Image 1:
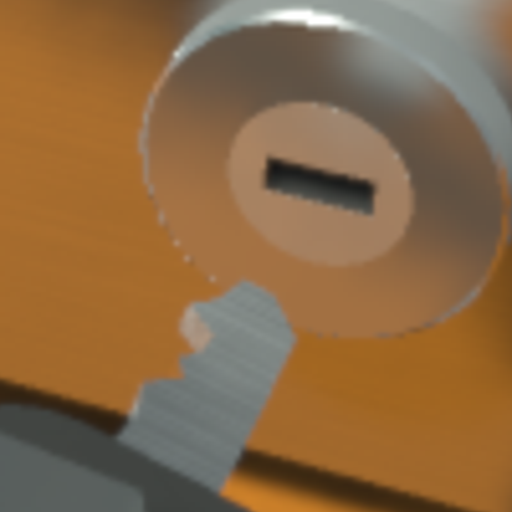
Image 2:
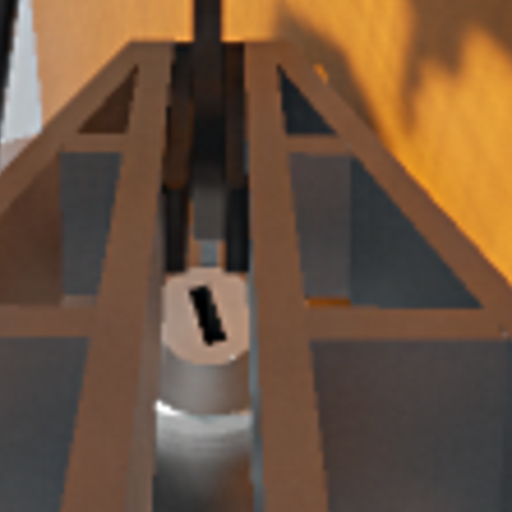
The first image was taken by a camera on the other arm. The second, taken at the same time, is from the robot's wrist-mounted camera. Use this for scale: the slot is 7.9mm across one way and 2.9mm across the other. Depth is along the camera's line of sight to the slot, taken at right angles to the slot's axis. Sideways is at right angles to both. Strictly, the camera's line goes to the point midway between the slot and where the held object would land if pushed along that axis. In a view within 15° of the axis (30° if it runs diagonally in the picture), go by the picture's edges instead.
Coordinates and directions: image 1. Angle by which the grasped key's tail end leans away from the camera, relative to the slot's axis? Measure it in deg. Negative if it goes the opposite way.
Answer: -2
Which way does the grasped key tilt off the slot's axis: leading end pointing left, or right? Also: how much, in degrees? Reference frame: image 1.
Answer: 1 deg left
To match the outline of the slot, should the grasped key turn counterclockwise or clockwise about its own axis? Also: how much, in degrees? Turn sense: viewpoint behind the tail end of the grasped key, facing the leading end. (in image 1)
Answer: 18 deg counterclockwise
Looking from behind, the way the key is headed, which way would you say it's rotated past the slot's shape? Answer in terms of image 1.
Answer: Clockwise.
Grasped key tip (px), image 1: [253, 299]
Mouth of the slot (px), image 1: [319, 185]
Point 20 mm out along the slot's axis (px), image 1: [220, 357]
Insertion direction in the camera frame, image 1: [0.39, -0.59, 0.71]
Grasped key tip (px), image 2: [210, 259]
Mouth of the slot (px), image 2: [207, 314]
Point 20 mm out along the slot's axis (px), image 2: [211, 231]
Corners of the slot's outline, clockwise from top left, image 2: [187, 289], [208, 283], [227, 340], [205, 346]
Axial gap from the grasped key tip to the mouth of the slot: 13.6 mm
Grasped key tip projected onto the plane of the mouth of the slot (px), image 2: [207, 314]
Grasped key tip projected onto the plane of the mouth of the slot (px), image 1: [319, 185]
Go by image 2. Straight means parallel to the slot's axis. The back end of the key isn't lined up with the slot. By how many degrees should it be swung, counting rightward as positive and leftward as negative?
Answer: +2°
